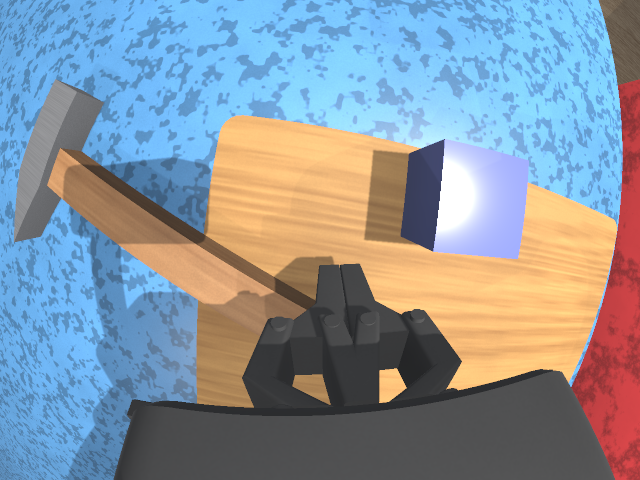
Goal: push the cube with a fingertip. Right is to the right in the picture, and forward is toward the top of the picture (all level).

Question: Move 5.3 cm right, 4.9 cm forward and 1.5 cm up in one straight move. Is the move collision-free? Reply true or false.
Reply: false

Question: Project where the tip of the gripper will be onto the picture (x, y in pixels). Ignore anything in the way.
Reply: (486, 161)

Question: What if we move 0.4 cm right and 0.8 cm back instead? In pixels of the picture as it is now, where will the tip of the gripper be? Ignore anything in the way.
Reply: (348, 302)

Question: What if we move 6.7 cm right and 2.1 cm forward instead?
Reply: (492, 232)

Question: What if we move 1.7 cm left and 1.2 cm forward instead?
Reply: (293, 255)
